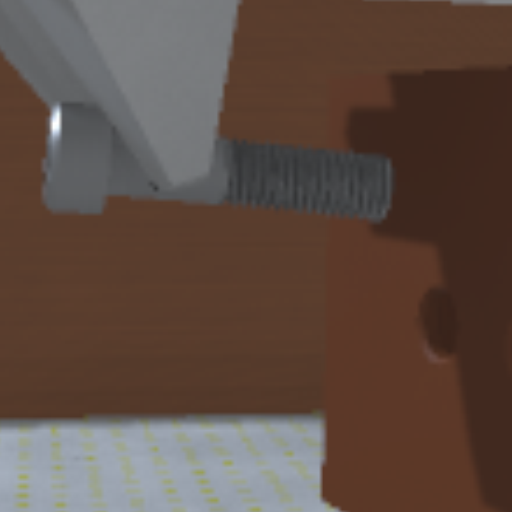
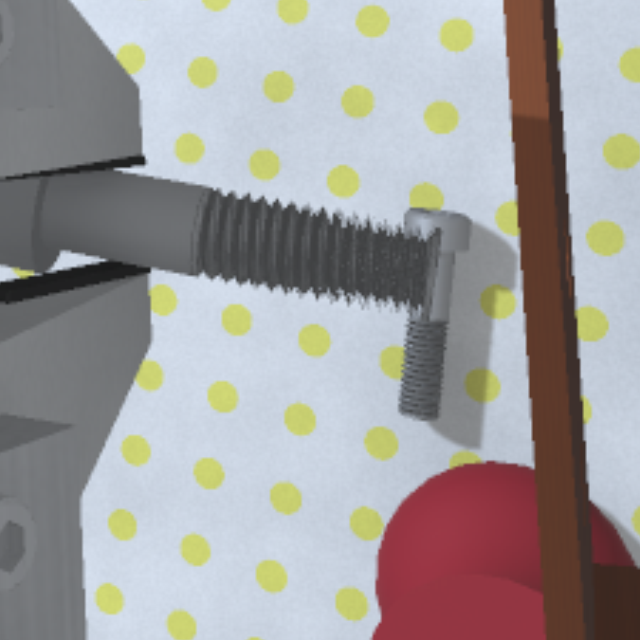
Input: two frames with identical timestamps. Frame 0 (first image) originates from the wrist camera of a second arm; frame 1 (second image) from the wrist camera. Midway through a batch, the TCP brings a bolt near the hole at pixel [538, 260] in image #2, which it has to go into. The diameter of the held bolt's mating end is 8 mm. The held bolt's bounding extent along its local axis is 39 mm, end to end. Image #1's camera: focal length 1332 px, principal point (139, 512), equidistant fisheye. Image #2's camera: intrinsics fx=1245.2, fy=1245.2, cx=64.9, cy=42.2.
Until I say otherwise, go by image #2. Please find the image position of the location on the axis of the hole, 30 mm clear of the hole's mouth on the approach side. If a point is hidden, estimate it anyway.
(218, 259)

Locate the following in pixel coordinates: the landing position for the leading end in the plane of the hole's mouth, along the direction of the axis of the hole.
(531, 275)

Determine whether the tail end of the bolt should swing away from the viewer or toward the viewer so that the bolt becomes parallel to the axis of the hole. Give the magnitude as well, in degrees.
away, 7°

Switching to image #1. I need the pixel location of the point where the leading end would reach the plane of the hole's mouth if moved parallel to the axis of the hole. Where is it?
(437, 189)

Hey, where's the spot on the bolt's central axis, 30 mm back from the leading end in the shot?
(128, 162)

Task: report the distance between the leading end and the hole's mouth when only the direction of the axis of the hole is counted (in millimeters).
7 mm

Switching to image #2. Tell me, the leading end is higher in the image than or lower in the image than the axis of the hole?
lower

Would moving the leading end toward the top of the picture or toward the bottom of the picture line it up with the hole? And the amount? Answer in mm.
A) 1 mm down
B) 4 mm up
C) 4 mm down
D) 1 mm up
D

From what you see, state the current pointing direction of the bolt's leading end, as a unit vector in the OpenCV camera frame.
[0.95, 0.14, -0.29]

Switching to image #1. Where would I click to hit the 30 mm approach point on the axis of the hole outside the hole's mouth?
(204, 334)

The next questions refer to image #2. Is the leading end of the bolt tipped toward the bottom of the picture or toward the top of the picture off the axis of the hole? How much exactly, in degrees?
down, 11°

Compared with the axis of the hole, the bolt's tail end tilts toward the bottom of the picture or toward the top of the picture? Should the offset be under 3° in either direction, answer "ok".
up

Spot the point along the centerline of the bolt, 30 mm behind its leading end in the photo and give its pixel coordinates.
(84, 209)

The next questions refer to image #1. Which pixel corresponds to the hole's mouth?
(437, 324)

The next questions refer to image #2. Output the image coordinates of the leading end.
(435, 274)

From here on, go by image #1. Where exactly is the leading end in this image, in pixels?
(383, 189)

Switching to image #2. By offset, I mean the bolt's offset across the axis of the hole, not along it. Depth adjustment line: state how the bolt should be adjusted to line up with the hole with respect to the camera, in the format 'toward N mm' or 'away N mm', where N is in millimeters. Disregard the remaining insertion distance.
away 16 mm

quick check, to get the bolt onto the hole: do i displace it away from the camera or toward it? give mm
away from the camera, 16 mm

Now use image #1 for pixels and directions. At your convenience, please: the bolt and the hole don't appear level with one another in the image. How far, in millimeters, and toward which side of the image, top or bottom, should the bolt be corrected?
Toward the bottom, 16 mm

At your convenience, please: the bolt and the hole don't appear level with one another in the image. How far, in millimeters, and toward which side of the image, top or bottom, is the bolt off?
Toward the top, 16 mm
